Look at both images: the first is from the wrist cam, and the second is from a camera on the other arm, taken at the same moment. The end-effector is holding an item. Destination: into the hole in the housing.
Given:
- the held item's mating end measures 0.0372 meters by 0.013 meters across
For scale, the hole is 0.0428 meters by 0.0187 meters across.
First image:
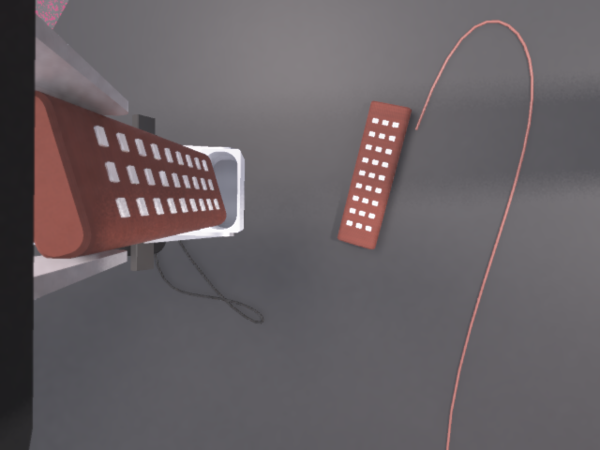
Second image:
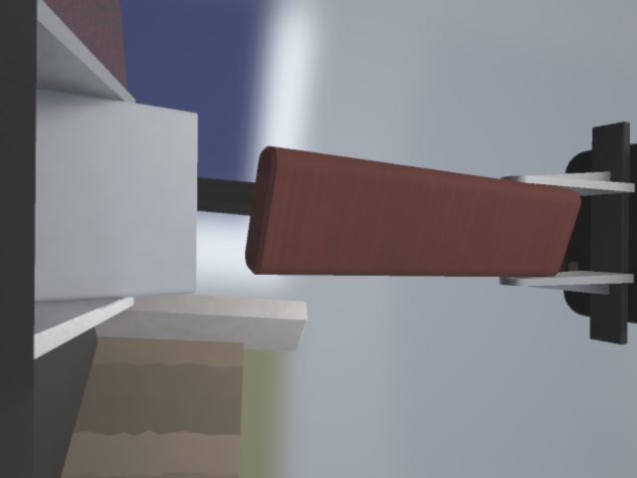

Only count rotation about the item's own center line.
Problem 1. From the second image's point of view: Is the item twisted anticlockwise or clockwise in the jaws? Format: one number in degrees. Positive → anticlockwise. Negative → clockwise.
-17
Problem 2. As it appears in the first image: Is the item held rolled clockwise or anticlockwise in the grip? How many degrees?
anticlockwise, 17°
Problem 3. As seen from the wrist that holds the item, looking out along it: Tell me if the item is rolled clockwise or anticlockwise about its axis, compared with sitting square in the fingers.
anticlockwise
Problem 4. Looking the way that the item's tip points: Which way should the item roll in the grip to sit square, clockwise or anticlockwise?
clockwise
